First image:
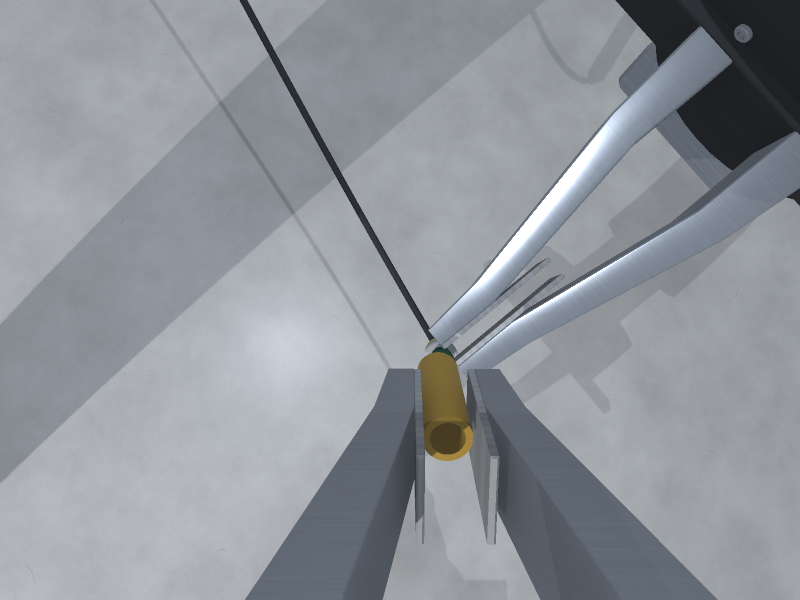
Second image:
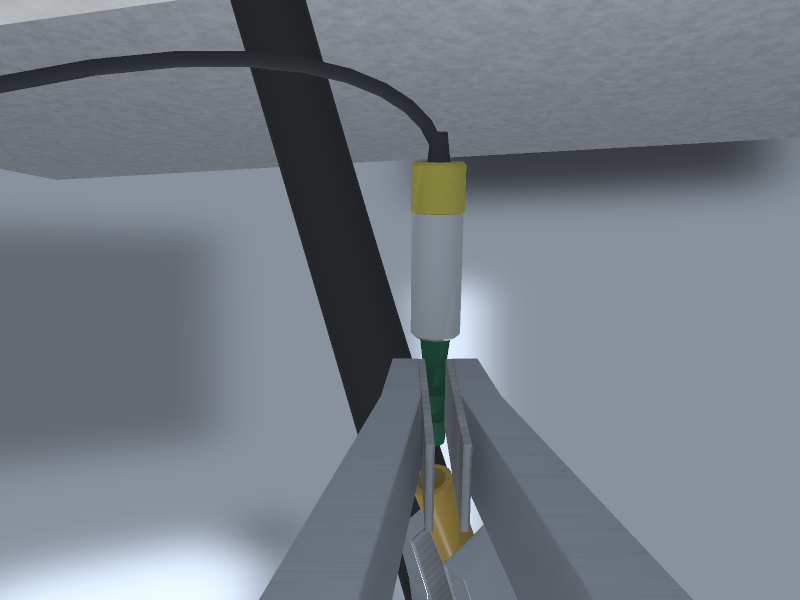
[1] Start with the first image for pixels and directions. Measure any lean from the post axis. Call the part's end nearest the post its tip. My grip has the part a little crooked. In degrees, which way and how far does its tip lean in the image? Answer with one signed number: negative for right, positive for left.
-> 3°
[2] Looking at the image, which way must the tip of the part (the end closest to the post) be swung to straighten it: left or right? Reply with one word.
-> right
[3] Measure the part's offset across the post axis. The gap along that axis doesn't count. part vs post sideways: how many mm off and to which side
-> 1.5 mm, left
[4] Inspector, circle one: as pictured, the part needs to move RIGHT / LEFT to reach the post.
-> Right
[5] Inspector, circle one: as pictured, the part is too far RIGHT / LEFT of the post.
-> Left
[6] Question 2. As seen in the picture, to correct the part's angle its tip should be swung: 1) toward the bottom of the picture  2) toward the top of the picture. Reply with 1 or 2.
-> 1
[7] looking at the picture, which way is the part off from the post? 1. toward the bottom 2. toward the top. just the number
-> 1
